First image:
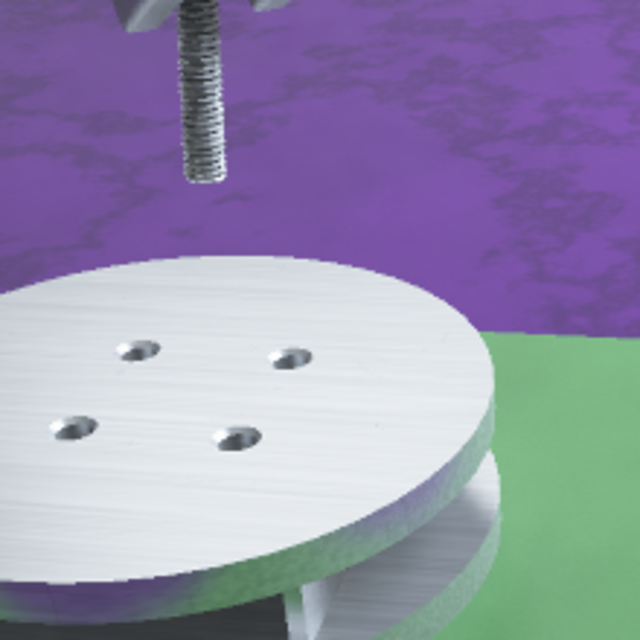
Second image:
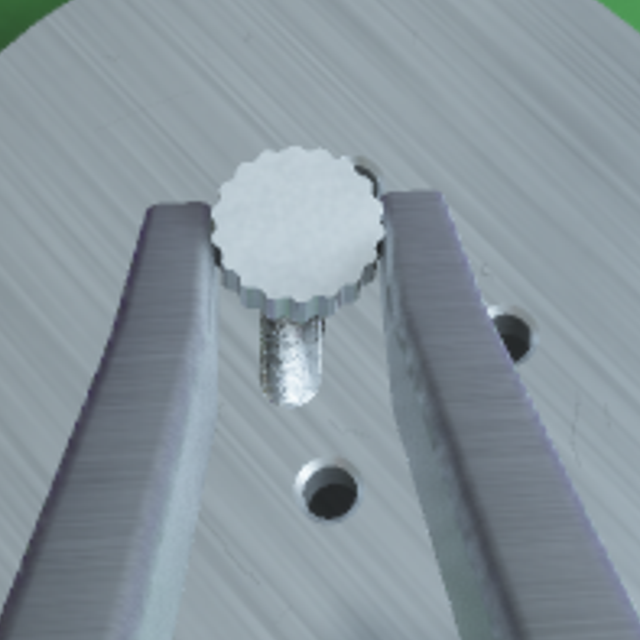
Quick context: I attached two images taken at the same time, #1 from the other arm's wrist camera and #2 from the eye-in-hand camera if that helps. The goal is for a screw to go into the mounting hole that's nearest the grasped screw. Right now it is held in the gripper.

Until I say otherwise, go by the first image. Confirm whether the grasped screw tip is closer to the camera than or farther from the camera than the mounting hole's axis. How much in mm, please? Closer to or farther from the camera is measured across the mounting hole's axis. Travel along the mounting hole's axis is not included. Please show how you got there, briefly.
The first image: tip at [205, 177], mounting hole at [236, 438]
The second image: tip at [289, 379], mounting hole at [329, 489]
Let g be the gap along the axis, d the offset away from the first image's camera, and s the offset to the right in the first image
s ≈ 1.6 mm
In the first image it looks 36.9 mm out along the axis: 0.88 g + 0.48 d = 36.9
In the second image it looks -1.2 mm across the axis (right is positive): 0.64 d + 0.77 s = -1.2
Solving: g = 44.0 mm, d = -3.8 mm
=> 3.8 mm closer
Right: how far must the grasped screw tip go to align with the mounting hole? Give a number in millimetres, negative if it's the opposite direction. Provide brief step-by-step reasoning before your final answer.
Tip at [205, 177], mounting hole at [236, 438]
Gap along the axis ≈ 44.0 mm
Pushed straight in, it lands at [247, 448]
Its miss has a component of 10.0 px right
Scale that way ≈ 6.38 px/mm
Offset = 10.0 / 6.38 = 1.6 mm
=> -1.6
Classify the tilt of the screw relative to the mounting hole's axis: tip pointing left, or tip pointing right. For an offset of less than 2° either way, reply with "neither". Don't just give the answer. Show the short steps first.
Tip at [205, 177]
20 mm back along its center line: [198, 29]
If it were straight, that would be at [182, 32]
The difference has a component of 16.3 px right
At about 7.49 px/mm, that's 16.3 / 7.49 = 2.2 mm
Its tail end leans asin(2.2 / 20) = 6° that way, so its tip points left
=> left
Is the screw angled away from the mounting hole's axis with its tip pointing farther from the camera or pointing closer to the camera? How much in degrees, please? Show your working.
If it were straight, the screw would be seen about 70° from end-on
It's seen about 73° from end-on
Its tail end leans 73 - 70 = 3° farther from the camera, so its tip points closer to the camera
=> 3° closer
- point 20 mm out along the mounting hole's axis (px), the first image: [217, 323]
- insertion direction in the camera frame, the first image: [0.05, 0.80, 0.59]
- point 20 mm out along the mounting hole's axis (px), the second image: [314, 428]
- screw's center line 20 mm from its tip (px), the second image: [294, 294]
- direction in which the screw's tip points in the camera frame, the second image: [-0.09, 0.52, 0.85]
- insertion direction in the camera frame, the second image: [0.03, 0.53, 0.85]
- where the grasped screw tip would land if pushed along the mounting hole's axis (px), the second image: [327, 524]
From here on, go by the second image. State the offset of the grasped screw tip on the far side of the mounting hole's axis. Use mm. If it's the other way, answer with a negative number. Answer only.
-3.9
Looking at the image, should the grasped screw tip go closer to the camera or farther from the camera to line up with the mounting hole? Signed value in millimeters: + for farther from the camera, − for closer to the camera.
3.9
